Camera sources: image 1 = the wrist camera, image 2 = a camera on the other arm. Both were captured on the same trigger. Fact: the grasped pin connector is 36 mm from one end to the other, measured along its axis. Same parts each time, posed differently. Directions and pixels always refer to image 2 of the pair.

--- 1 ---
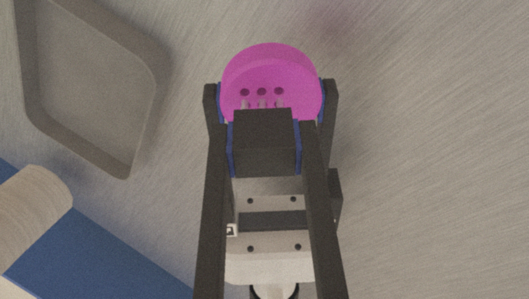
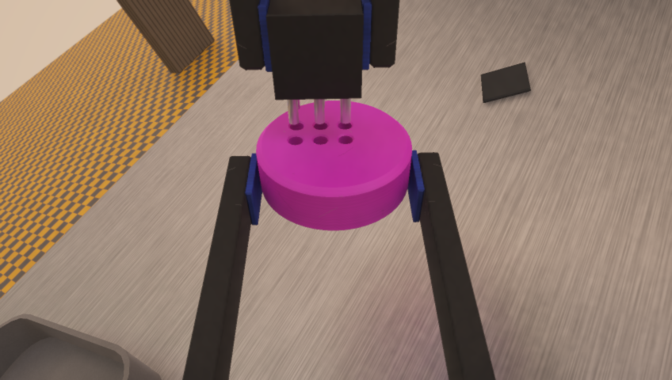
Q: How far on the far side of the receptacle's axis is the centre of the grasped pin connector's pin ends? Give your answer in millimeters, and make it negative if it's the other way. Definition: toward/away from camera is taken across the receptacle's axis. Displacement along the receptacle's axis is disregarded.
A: 0.0
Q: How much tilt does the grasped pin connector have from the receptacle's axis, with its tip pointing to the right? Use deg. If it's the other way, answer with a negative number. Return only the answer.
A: 0
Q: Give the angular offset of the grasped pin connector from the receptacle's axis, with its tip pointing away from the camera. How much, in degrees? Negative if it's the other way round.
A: 0
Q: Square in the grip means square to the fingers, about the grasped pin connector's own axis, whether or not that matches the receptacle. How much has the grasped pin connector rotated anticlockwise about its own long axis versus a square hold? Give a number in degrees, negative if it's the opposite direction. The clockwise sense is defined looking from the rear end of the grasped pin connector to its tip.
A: 0
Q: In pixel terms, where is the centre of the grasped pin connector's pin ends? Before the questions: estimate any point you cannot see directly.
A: [319, 114]
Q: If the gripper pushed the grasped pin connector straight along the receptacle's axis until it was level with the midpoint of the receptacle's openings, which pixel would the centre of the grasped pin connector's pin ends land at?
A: [320, 132]
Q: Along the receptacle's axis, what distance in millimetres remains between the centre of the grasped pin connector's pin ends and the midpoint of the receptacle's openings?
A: 6.9 mm

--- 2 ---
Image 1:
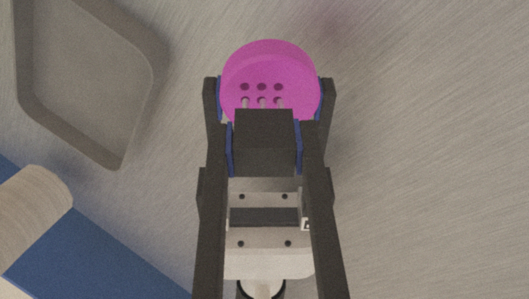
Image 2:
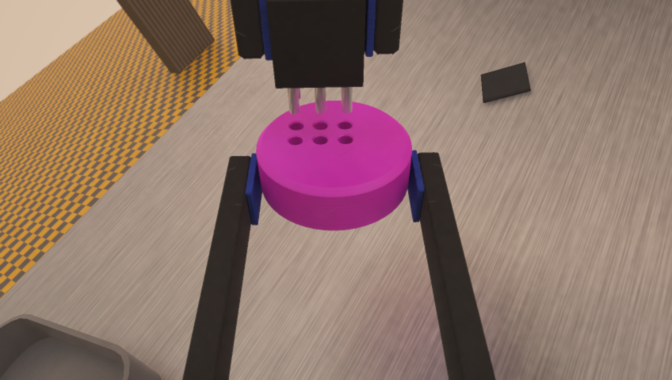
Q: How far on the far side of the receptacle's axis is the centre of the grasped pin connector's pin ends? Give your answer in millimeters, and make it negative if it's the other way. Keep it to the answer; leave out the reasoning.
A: 0.0
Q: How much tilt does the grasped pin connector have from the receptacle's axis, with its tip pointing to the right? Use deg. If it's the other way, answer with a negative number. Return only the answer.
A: 0
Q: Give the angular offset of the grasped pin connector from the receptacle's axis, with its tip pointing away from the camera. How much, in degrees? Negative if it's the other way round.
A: 0
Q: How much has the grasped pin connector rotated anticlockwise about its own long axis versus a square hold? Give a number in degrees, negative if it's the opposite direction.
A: -3
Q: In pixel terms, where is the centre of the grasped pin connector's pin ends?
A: [320, 103]
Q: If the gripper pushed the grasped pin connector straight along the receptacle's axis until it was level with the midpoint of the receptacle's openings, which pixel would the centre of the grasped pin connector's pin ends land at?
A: [322, 132]
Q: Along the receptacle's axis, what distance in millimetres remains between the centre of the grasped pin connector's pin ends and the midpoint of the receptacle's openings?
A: 10.7 mm
